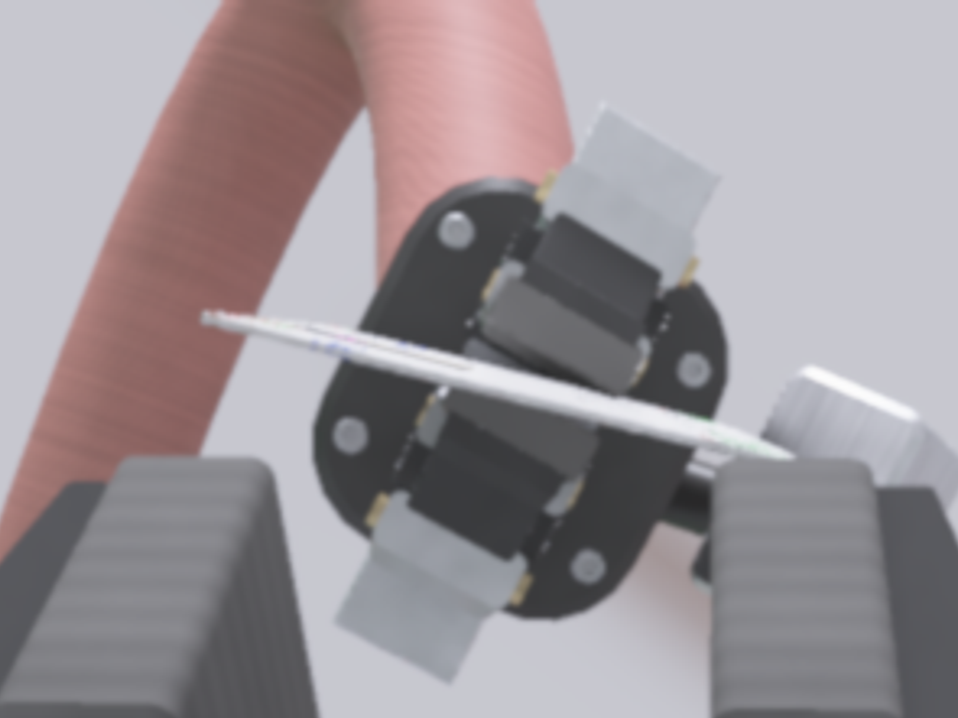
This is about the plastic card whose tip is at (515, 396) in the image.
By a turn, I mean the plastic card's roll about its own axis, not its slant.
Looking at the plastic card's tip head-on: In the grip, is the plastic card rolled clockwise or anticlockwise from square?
anticlockwise

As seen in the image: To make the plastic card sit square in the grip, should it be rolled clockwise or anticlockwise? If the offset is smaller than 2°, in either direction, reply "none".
clockwise
